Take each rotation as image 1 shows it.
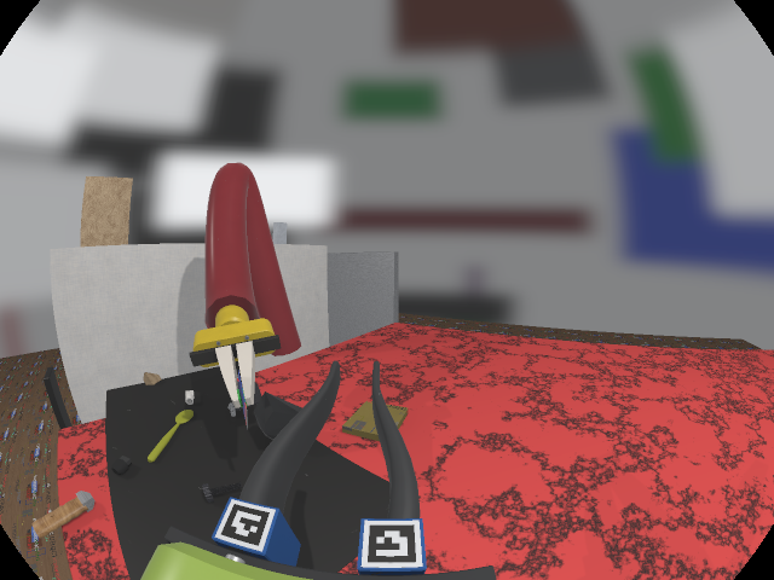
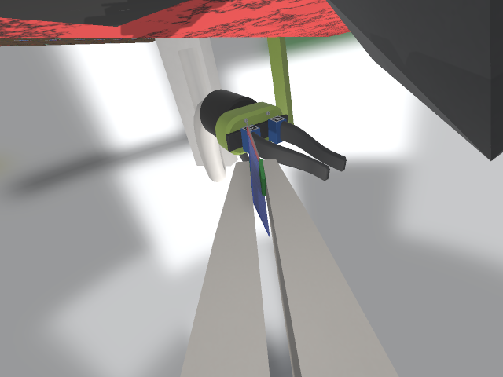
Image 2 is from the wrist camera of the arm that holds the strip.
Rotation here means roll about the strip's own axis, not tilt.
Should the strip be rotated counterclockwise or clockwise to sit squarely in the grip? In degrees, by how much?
Counterclockwise, 13 degrees
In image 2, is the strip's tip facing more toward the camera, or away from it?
Away
